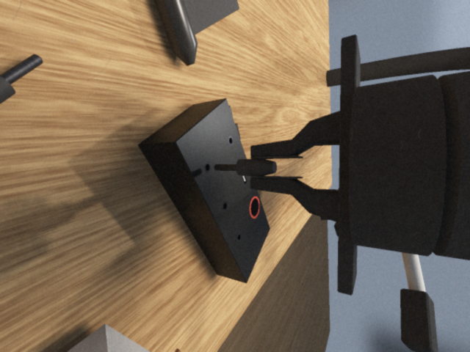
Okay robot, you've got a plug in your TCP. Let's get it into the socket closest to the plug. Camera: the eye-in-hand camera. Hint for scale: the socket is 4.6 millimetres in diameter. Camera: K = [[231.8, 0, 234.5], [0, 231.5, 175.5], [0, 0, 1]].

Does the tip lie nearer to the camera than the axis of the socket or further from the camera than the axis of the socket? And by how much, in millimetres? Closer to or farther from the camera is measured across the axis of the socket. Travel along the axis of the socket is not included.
0.3 mm further

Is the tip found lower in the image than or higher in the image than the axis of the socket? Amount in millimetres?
0.0 mm

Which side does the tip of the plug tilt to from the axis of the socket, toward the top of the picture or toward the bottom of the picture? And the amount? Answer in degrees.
0 degrees
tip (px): [215, 167]
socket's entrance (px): [207, 167]
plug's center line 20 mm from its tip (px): [243, 167]
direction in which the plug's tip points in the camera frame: [-0.85, -0.02, 0.52]
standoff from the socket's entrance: 6.1 mm
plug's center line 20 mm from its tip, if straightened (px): [243, 167]
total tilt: 0 degrees
